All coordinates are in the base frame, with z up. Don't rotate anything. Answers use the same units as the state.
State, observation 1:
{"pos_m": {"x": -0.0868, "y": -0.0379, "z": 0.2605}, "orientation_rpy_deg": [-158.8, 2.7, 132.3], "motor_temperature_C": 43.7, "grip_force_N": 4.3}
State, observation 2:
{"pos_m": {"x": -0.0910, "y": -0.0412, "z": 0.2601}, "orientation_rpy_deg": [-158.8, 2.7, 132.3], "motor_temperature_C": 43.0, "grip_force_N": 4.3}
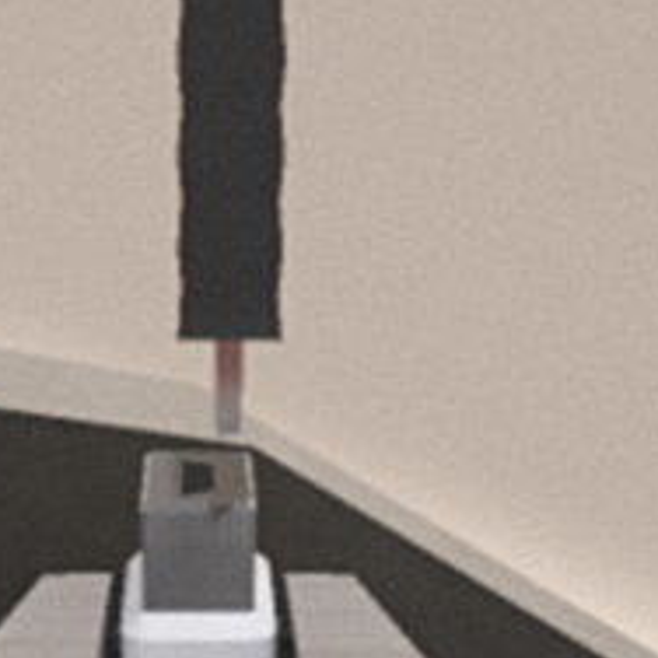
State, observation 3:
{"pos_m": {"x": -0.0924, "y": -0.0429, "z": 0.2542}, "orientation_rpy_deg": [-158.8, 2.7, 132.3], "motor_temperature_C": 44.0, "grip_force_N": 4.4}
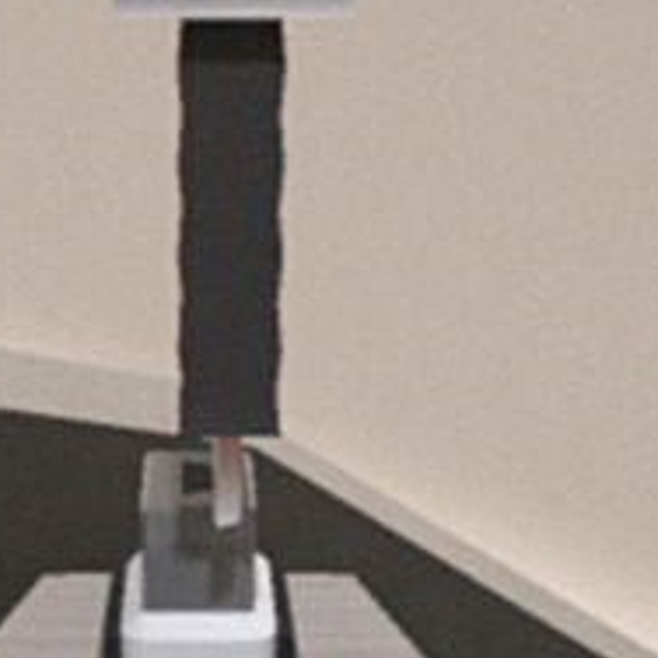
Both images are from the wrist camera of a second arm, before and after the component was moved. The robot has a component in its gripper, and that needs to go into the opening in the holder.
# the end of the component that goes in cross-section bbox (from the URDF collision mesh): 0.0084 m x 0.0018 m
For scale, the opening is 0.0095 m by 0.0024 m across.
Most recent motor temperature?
44.0 C

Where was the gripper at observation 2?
{"x": -0.0910, "y": -0.0412, "z": 0.2601}

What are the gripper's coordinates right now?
{"x": -0.0924, "y": -0.0429, "z": 0.2542}
